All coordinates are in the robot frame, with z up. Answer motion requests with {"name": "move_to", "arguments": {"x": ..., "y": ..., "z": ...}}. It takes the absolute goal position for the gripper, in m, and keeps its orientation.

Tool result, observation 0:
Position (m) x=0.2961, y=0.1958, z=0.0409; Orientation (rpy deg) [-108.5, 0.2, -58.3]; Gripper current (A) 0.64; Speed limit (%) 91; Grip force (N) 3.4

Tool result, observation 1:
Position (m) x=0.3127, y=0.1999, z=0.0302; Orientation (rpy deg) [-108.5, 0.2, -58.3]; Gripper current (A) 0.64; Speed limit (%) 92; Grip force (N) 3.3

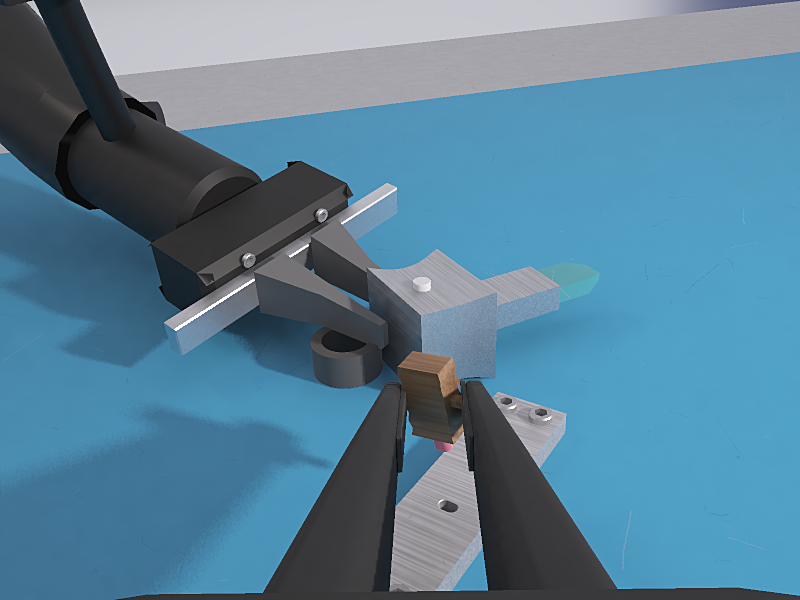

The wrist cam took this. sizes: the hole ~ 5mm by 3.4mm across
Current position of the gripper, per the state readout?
x=0.3127, y=0.1999, z=0.0302
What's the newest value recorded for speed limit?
92%
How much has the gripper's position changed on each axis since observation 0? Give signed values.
x=0.0166, y=0.0041, z=-0.0107
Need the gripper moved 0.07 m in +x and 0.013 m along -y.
{"name": "move_to", "arguments": {"x": 0.3827, "y": 0.1869, "z": 0.0302}}
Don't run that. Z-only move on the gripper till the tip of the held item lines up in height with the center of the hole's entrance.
{"name": "move_to", "arguments": {"x": 0.3127, "y": 0.1999, "z": 0.0193}}
